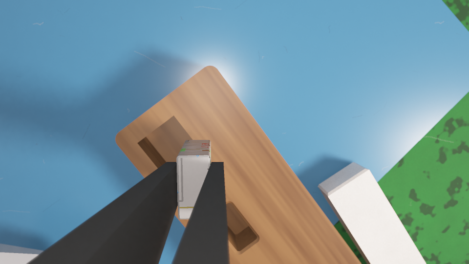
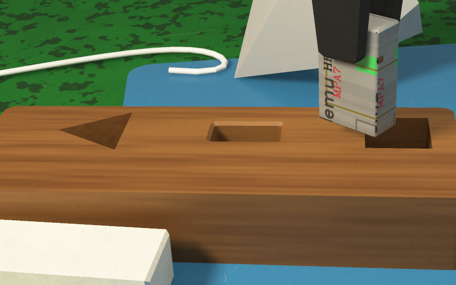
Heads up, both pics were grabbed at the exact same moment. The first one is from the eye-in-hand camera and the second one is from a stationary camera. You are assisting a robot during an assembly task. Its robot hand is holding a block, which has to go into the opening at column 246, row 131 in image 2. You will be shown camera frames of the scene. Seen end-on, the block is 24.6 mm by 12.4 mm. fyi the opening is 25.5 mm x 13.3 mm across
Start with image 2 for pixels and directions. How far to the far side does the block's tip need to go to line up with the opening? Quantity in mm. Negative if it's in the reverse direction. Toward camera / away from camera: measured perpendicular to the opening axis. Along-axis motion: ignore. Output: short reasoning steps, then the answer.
Image 2: tip at [356, 121], opening at [246, 131]
Image 1: tip at [198, 164], opening at [234, 228]
Let g be the gap along the axis, d the offset away from image 2's camera, and s the offset to the right in image 2
s ≈ 39.4 mm
In image 2 it looks 1.2 mm out along the axis: 0.88 g + 0.47 d - 0.03 s = 1.2
In image 1 it looks -12.7 mm across the axis (right is positive): -0.85 d - 0.53 s = -12.7
Solving: g = 7.8 mm, d = -9.6 mm
Answer: 9.6
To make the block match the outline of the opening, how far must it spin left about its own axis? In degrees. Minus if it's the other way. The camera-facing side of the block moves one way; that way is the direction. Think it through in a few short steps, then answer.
Across its tip, its midline runs from [330, 112] to [384, 131]
Matched to the opening, that would run from [323, 121] to [390, 121]
So it's rolled about 37° left
Answer: -37
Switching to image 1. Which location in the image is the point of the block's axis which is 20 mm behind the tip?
[196, 175]
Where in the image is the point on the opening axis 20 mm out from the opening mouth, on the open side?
[236, 245]
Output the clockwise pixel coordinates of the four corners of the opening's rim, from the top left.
[209, 217], [229, 202], [258, 238], [238, 253]
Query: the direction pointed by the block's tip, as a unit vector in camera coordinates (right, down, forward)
[-0.07, -0.13, 0.99]
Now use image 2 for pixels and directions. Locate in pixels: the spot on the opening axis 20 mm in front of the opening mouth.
[243, 81]
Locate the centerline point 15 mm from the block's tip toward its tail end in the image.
[357, 82]
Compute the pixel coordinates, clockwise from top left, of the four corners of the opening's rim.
[214, 122], [282, 123], [279, 140], [209, 139]
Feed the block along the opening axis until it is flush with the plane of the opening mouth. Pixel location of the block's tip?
[356, 142]
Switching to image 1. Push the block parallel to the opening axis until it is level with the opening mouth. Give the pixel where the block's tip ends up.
[198, 161]
